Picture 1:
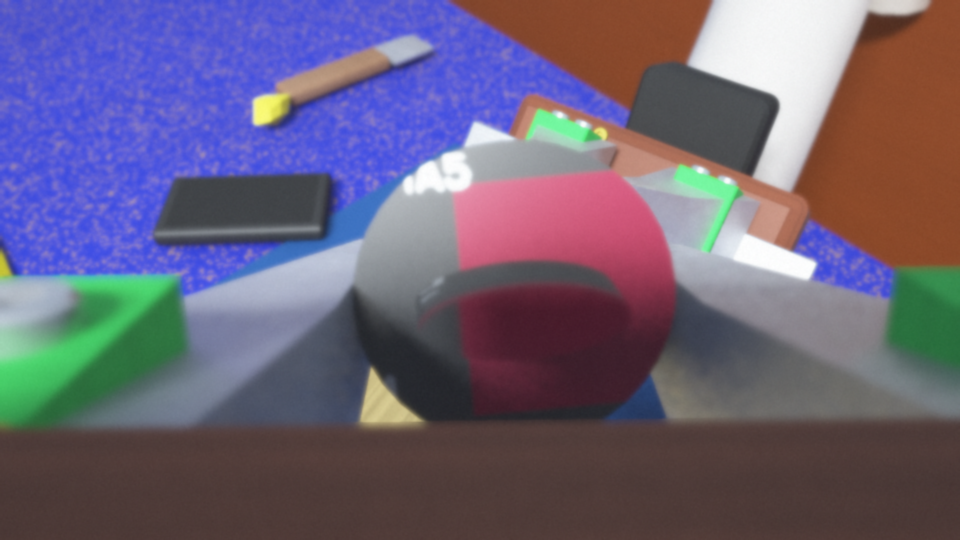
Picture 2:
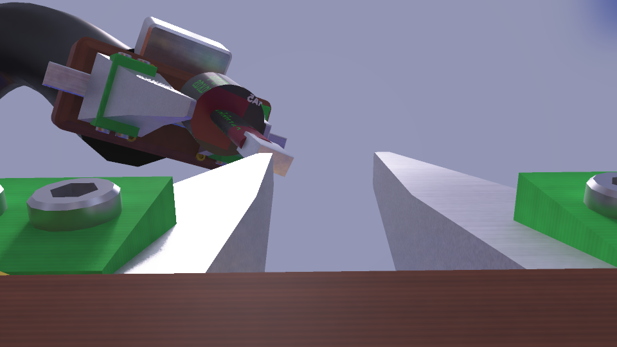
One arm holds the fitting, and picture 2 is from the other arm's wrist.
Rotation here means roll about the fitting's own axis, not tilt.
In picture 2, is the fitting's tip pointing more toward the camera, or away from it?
toward

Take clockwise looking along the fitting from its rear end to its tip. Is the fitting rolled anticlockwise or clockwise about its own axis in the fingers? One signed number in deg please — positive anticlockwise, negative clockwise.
5

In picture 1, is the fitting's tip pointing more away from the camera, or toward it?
away

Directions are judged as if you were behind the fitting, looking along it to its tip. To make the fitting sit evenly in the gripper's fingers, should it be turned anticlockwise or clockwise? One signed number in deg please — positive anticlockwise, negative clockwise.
-5

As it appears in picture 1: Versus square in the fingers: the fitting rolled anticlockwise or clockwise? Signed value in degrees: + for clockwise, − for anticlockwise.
-5
